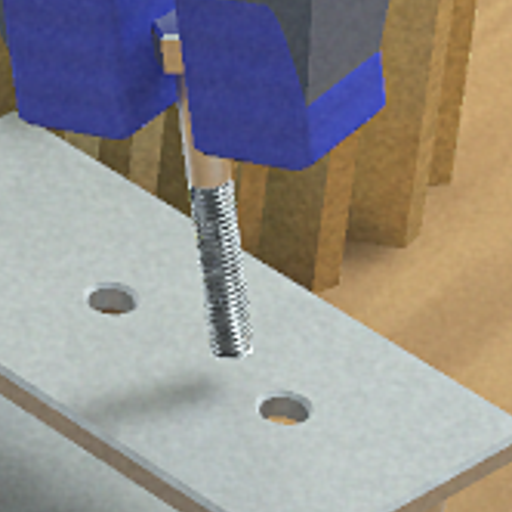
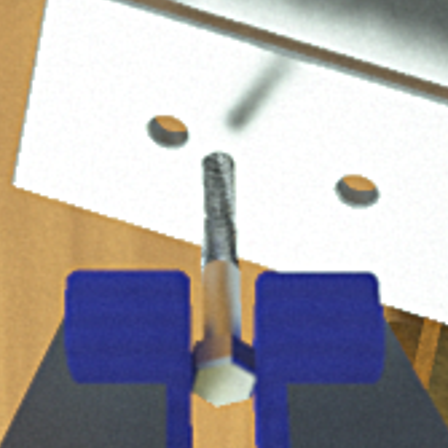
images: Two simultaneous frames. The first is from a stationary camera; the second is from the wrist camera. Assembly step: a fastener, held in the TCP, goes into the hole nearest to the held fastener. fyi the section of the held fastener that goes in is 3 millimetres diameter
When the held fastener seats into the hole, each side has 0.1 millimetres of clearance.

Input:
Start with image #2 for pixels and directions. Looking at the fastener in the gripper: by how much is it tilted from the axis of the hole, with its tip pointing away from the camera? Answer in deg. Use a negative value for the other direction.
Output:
4

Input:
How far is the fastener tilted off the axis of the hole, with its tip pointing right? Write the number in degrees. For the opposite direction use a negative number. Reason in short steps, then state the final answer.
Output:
Tip at [217, 162]
20 mm back along its center line: [222, 342]
If it were straight, that would be at [154, 338]
The difference has a component of 64.6 px right
At about 13.54 px/mm, that's 64.6 / 13.54 = 4.8 mm
Its back end leans asin(4.8 / 20) = 14° that way, so its tip points left
So: -14

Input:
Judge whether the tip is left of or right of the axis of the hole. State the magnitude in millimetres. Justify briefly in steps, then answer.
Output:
Tip at [217, 162], hole at [167, 132]
Gap along the axis ≈ 2.1 mm
Pushed straight in, it lands at [223, 145]
Its miss has a component of 57.3 px right
Scale that way ≈ 12.23 px/mm
Offset = 57.3 / 12.23 = 4.7 mm
So: 4.7 mm right
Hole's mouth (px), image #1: [284, 407]
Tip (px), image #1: [232, 351]
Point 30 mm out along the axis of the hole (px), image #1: [334, 21]
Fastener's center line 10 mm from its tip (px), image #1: [214, 216]
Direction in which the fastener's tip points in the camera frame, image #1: [0.12, 0.92, 0.38]
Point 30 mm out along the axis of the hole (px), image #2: [63, 400]
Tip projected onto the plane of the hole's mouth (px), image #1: [228, 376]

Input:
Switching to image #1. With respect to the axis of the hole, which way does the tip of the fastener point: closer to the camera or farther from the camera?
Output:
Closer
